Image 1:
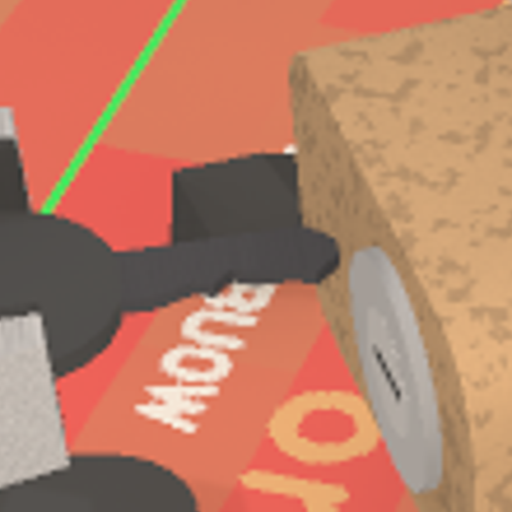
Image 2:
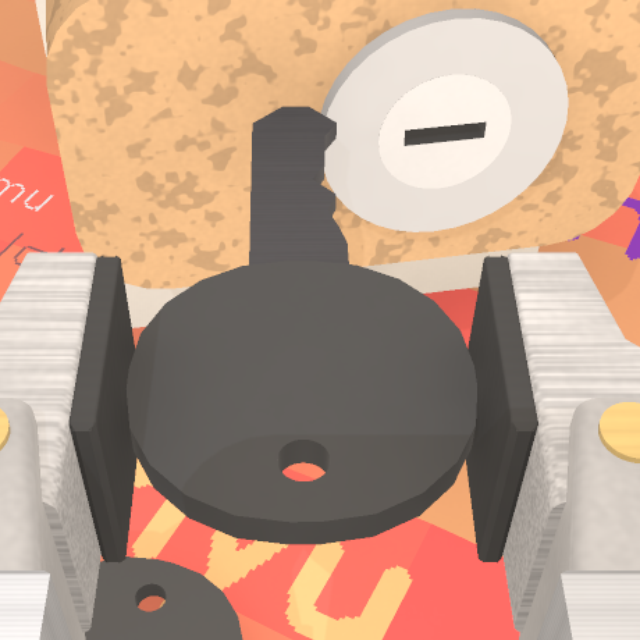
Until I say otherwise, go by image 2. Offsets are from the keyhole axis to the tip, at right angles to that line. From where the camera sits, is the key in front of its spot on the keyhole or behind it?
in front
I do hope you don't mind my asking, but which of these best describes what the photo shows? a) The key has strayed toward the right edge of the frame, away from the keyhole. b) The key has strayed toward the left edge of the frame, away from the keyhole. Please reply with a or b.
b
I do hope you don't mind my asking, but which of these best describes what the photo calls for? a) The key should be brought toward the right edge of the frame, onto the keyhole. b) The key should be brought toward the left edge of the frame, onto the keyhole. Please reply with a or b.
a
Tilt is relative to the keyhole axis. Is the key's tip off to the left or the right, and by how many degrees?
The right, 8°
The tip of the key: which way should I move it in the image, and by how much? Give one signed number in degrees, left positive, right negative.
8°
